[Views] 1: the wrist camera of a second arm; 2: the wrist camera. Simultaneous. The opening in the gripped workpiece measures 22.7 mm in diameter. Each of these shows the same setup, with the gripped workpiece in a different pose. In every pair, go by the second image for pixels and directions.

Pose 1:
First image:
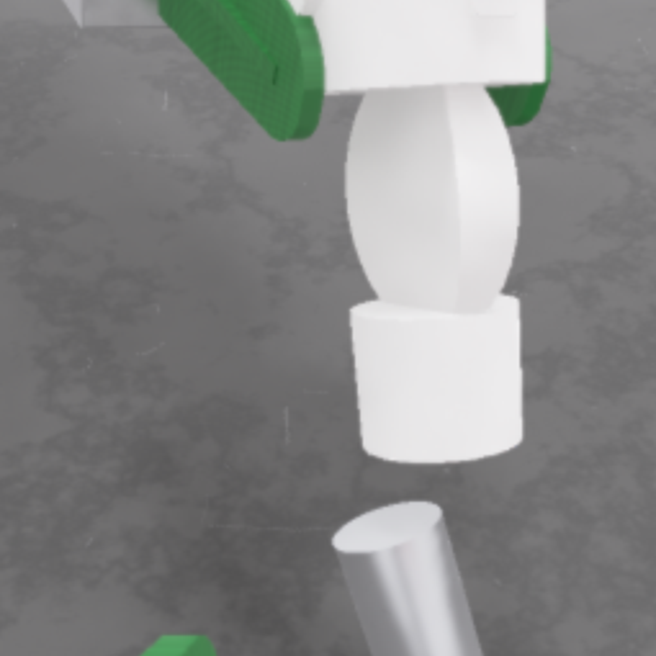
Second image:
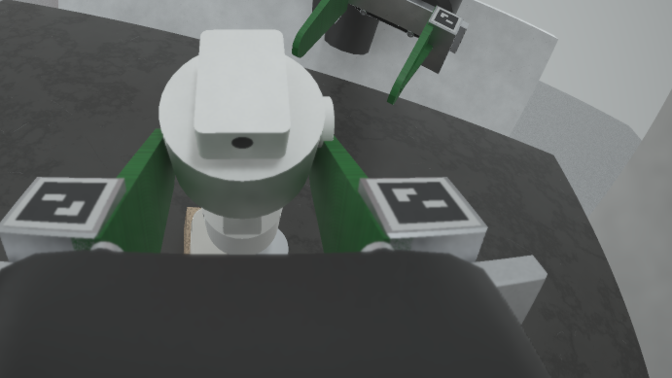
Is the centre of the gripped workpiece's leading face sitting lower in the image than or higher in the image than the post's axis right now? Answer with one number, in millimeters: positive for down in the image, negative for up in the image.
-7.1

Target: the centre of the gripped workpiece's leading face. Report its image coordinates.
(242, 222)

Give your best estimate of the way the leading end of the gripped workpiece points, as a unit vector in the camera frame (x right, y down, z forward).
[0.00, 0.49, 0.87]

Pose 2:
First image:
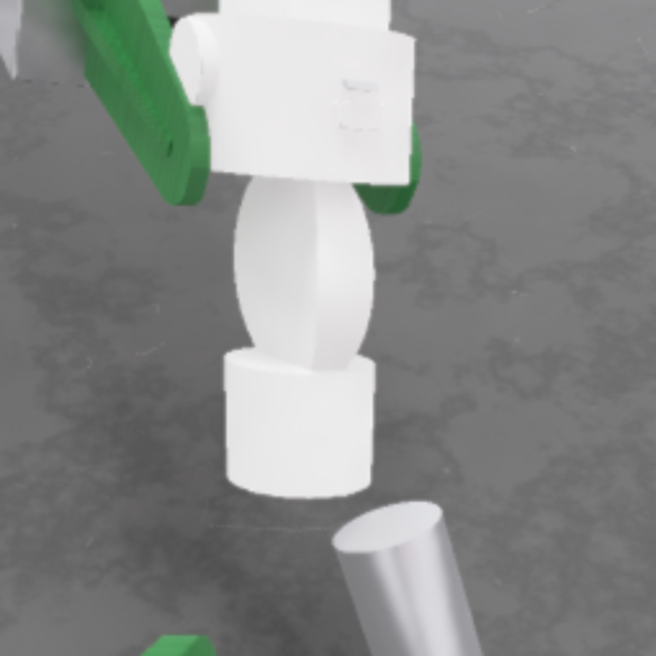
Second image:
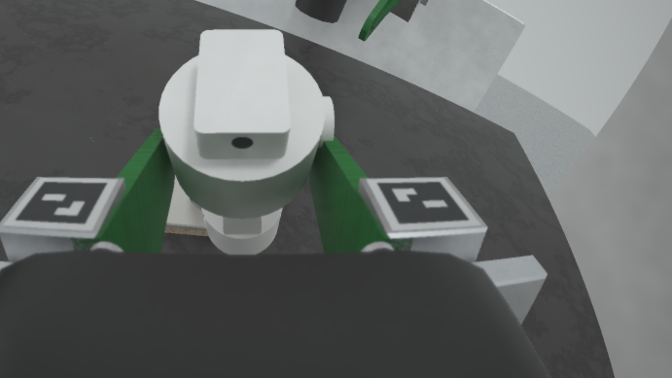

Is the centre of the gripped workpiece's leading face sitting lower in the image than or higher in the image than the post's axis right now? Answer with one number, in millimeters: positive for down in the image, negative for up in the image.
29.4

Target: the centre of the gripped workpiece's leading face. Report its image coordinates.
(242, 222)

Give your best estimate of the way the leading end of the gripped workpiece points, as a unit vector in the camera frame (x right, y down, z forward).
[0.00, 0.49, 0.87]

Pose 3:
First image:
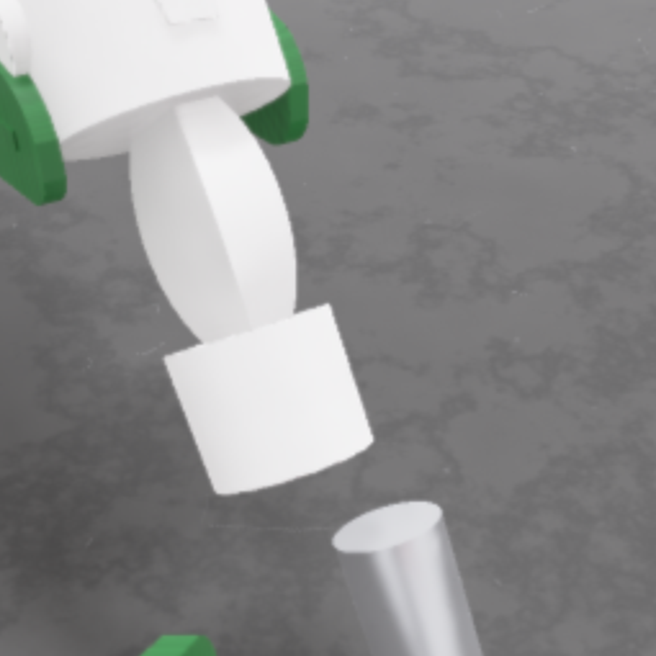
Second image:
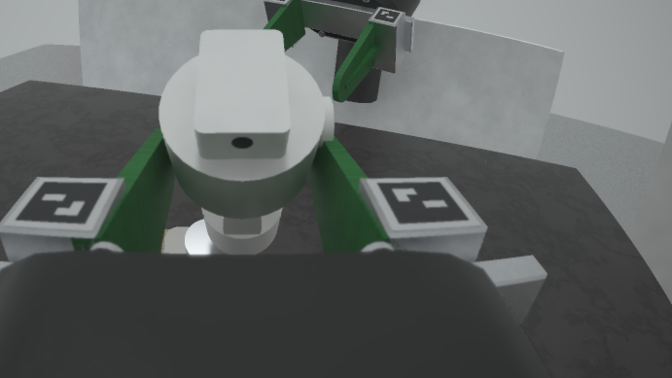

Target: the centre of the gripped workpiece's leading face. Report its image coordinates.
(242, 222)

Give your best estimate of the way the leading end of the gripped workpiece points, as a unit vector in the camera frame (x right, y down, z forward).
[0.00, 0.49, 0.87]

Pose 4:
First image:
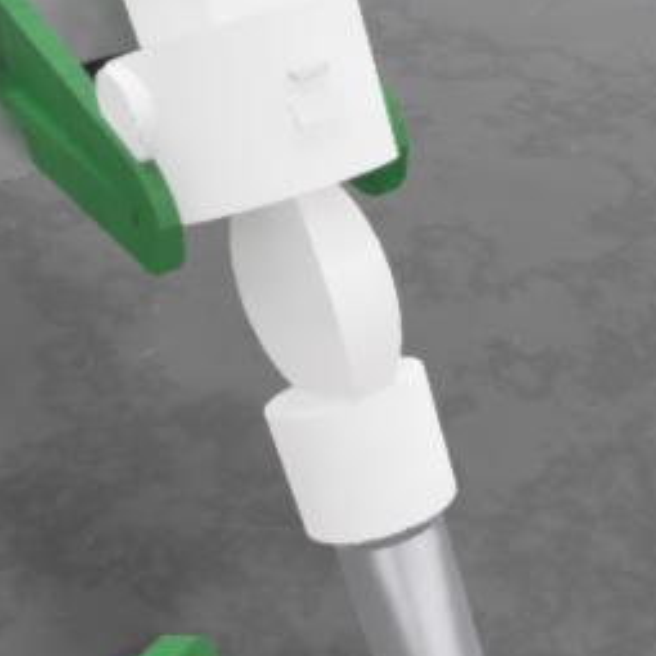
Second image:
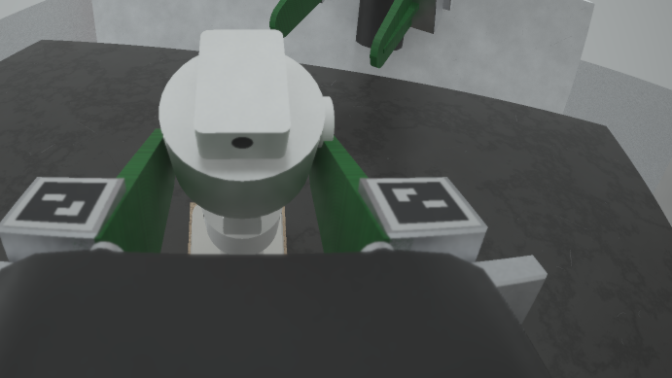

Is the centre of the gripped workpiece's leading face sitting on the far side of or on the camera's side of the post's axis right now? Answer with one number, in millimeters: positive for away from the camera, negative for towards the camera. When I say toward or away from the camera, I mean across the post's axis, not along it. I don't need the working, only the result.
0.0

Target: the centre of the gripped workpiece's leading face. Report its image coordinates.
(242, 222)

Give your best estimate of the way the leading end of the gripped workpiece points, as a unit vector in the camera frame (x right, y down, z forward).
[0.00, 0.49, 0.87]

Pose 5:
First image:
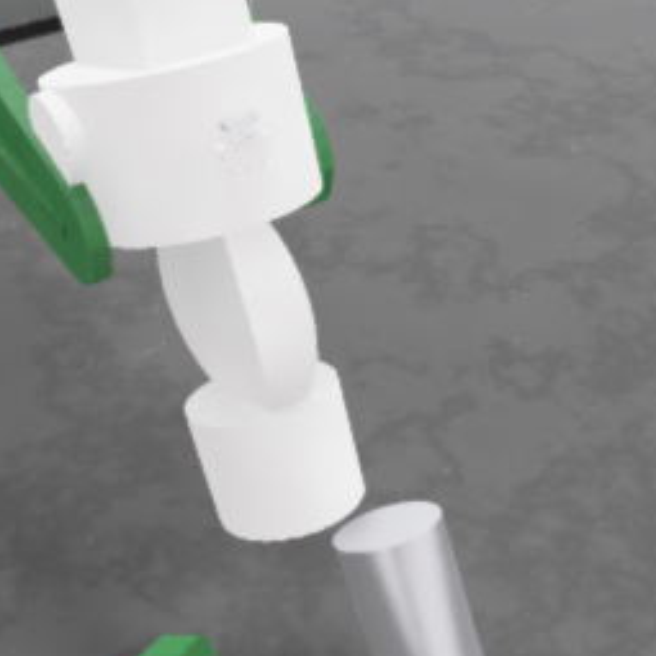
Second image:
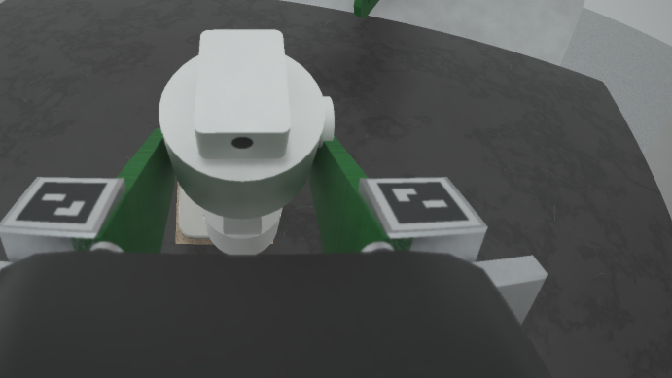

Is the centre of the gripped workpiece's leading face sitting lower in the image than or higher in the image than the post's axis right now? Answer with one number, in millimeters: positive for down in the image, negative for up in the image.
22.6

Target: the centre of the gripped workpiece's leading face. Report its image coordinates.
(242, 222)

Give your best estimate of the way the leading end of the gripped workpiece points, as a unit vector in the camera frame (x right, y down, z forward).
[0.00, 0.49, 0.87]

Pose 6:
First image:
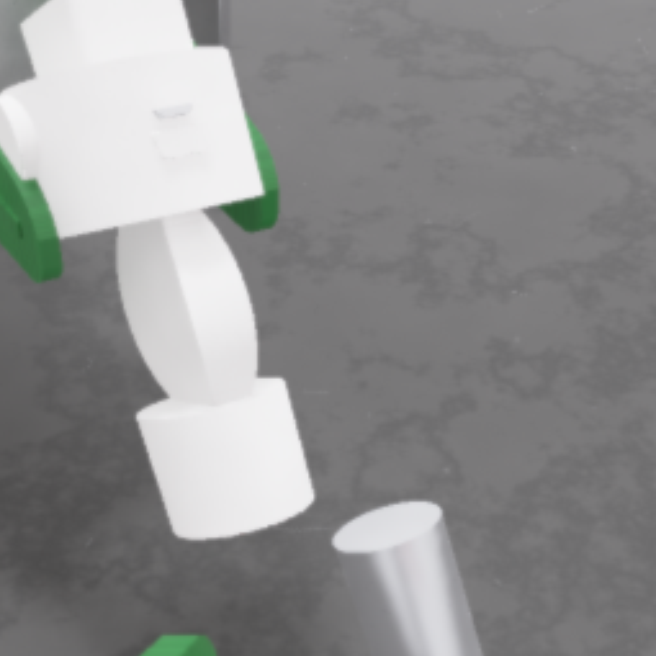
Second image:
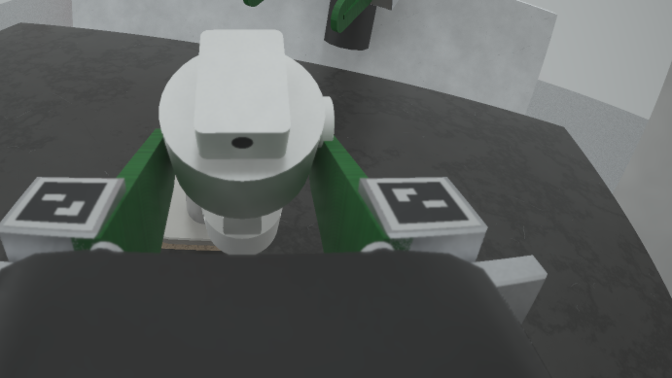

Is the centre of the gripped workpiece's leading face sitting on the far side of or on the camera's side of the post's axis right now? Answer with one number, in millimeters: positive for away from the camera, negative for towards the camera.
-29.7

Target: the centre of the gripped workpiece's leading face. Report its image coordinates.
(242, 222)

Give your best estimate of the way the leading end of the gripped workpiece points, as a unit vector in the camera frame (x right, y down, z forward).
[0.00, 0.49, 0.87]
